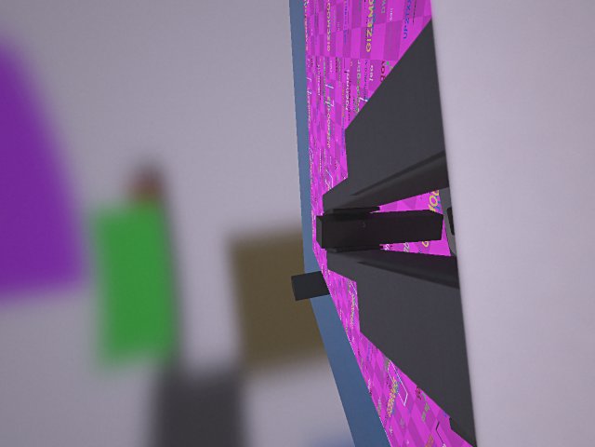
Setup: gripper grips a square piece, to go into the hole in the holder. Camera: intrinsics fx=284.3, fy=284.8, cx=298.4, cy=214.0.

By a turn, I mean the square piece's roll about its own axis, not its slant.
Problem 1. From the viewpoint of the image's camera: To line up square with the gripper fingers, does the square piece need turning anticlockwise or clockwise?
anticlockwise
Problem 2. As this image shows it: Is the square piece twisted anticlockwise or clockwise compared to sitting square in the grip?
clockwise
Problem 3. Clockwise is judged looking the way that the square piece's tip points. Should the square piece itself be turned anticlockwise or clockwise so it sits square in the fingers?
anticlockwise
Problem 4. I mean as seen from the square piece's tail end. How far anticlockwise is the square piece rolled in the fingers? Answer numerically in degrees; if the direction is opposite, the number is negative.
-18
